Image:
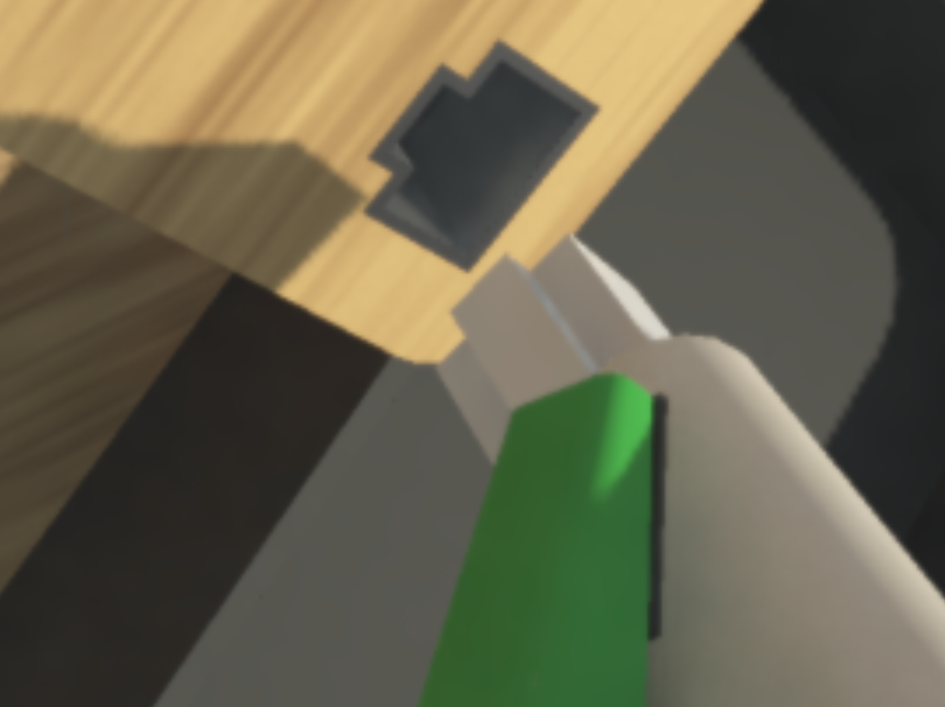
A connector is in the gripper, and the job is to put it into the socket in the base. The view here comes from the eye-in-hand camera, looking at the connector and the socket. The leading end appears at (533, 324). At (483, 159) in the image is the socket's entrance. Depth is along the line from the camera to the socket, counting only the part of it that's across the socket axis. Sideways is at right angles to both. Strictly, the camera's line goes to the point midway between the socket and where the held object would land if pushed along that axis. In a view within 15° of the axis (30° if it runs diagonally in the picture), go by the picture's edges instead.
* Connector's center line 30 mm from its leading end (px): (740, 626)
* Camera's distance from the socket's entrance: 13.9 cm
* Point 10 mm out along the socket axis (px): (537, 233)
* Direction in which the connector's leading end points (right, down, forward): [-0.42, -0.50, 0.76]
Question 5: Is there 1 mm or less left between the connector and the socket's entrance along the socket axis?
No
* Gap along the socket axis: 12.7 mm
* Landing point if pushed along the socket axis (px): (466, 226)
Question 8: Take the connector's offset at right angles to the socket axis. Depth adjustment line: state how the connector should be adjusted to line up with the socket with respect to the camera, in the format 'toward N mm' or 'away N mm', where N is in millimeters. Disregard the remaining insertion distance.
toward 3.6 mm
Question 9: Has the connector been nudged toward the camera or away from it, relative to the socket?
Away from it
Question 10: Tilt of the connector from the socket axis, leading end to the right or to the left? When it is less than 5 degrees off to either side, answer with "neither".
neither
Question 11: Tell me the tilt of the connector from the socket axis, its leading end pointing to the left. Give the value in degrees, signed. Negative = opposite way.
0
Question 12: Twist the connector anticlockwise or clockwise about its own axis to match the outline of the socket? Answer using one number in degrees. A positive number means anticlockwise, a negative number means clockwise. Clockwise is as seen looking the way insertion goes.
+7
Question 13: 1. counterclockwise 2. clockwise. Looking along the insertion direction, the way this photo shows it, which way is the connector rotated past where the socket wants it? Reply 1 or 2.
2
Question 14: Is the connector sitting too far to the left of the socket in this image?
Yes
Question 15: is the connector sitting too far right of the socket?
no
